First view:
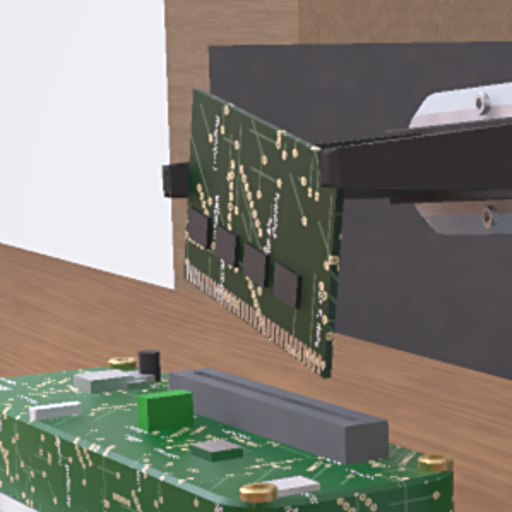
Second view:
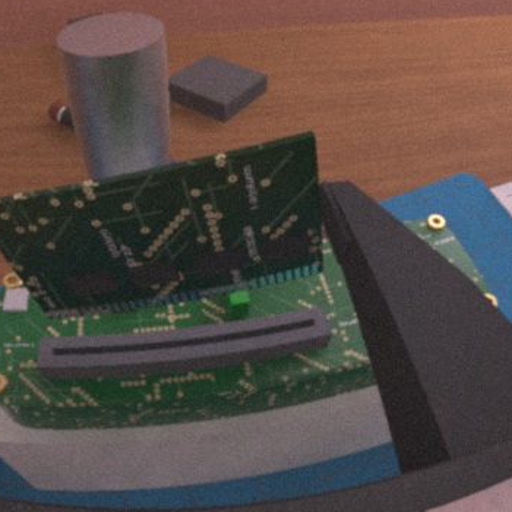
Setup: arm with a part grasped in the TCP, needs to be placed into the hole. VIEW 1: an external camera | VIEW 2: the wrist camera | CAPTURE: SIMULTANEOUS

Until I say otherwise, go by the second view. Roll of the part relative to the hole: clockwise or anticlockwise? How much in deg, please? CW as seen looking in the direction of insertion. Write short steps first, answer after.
Across its lower end, its midline runs from [54, 316] to [317, 270]
Matched to the hole, that would run from [54, 322] to [315, 265]
So it's rolled about 3° clockwise
=> 3° clockwise
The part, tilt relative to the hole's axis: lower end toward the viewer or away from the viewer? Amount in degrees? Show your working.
Lower end at [181, 300]
30 mm back along its center line: [147, 215]
If it were straight, that would be at [175, 210]
The difference has a component of 1.1 px toward the viewer
At about 3.63 px/mm, that's 1.1 / 3.63 = 0.3 mm
Its rear end leans asin(0.3 / 30) = 1° that way, so its lower end points away from the viewer
=> 1° away
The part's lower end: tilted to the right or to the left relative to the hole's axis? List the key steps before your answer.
Lower end at [181, 300]
30 mm back along its center line: [147, 215]
If it were straight, that would be at [175, 210]
The difference has a component of 28.9 px to the left
At about 5.27 px/mm, that's 28.9 / 5.27 = 5.5 mm
Its rear end leans asin(5.5 / 30) = 11° that way, so its lower end points to the right
=> right
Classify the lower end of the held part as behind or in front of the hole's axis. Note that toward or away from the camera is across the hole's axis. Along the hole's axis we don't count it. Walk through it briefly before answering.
The second view: lower end at [181, 300], hole at [184, 343]
The first view: lower end at [252, 324], hole at [270, 394]
Let g be the gap along the axis, d the offset away from the second view's camera, and s the offset to the right in the second view
s ≈ 0.0 mm
In the second view it looks 10.2 mm out along the axis: 0.5 g + 0.86 d = 10.2
In the first view it looks 13.8 mm out along the axis: 0.98 g - 0.08 d + 0.17 s = 13.8
Solving: g = 14.4 mm, d = 3.5 mm
=> behind
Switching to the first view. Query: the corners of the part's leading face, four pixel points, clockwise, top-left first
[185, 280], [193, 279], [328, 376], [320, 377]
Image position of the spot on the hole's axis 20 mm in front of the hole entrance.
[267, 294]
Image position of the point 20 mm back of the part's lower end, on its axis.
[258, 226]
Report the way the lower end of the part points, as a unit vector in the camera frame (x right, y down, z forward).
[-0.10, 0.96, 0.26]
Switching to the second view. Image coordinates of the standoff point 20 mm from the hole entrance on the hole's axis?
[181, 298]
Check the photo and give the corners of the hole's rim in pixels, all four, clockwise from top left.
[54, 347], [311, 319], [313, 325], [54, 355]
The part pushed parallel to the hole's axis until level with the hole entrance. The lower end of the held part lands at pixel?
[183, 331]
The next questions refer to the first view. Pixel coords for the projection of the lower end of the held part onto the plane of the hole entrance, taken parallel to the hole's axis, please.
[254, 396]
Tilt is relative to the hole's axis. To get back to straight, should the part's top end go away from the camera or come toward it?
Away
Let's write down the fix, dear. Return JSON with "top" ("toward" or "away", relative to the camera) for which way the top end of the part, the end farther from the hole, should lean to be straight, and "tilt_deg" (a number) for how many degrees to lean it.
{"top": "away", "tilt_deg": 9}
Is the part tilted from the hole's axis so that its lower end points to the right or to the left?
left
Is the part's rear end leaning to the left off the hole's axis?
no
